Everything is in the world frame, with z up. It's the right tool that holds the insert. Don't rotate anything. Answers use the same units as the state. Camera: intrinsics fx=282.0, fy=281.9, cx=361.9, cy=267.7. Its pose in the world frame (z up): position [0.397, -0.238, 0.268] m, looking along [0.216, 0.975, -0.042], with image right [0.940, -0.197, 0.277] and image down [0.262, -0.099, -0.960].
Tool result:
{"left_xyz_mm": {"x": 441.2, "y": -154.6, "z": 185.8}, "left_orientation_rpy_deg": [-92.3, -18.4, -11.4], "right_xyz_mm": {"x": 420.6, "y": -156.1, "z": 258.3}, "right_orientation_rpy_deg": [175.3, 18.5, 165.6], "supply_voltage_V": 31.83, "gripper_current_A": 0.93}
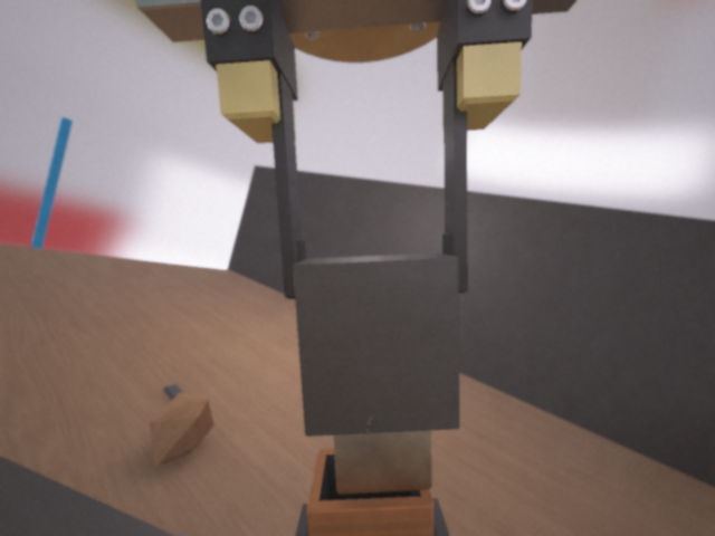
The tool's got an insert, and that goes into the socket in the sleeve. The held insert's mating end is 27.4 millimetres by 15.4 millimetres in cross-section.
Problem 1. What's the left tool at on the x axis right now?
441.2
